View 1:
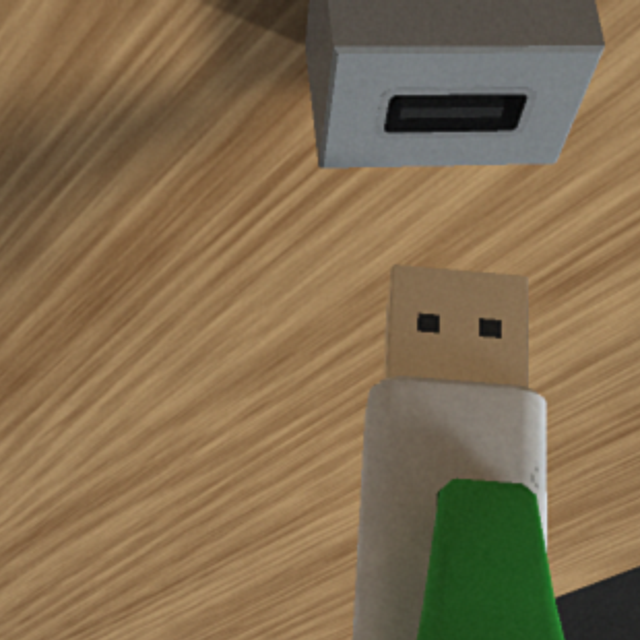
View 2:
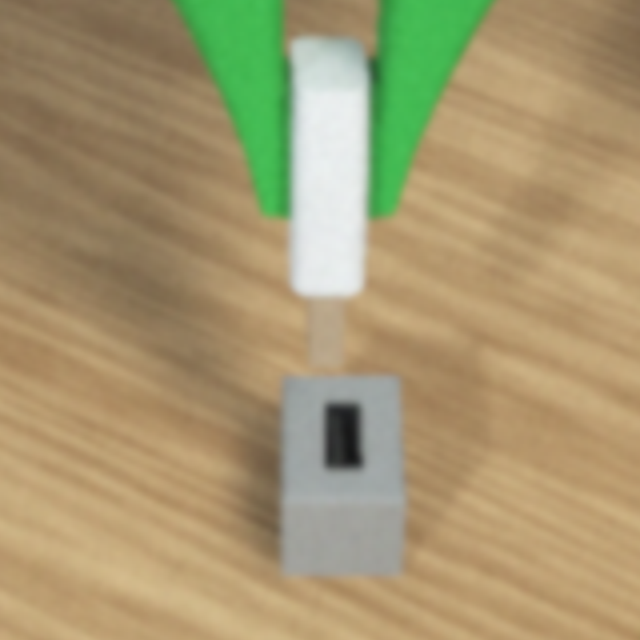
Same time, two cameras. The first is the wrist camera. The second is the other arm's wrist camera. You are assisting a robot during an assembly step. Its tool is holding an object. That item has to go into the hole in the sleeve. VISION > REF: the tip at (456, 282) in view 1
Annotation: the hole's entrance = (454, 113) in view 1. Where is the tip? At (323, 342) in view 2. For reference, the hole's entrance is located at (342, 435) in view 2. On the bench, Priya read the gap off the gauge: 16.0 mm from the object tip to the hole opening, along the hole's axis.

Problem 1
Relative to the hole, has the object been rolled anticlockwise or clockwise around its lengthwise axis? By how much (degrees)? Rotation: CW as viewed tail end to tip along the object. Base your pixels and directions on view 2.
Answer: 2 degrees anticlockwise

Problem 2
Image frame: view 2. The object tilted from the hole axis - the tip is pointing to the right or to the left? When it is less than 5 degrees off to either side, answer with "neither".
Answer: neither

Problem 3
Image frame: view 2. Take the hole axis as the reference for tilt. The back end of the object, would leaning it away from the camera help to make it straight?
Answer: No

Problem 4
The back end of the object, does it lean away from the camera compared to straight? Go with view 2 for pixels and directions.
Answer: Yes

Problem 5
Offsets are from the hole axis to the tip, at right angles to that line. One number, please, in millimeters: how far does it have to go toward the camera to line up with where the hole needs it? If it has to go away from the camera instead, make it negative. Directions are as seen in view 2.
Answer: +1.4 mm

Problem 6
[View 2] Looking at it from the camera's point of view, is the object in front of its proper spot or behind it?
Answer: behind
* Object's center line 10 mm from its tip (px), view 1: (454, 382)
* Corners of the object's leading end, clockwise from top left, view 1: (392, 262), (528, 274), (518, 301), (387, 289)
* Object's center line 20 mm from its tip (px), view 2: (326, 213)
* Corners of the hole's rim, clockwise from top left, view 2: (322, 402), (361, 402), (363, 470), (324, 470)
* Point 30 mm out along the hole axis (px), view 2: (349, 271)
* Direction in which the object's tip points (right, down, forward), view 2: [-0.08, 0.84, 0.54]
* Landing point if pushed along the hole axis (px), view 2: (321, 428)
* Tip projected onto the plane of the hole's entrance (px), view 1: (433, 133)

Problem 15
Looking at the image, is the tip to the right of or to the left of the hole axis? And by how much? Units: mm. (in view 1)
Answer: 2.2 mm left

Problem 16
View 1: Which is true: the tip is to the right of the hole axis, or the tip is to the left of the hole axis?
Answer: Left

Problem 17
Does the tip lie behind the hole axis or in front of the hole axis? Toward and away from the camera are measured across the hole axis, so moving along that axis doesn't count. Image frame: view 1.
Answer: Behind

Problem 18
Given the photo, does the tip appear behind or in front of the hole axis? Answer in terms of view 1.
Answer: Behind
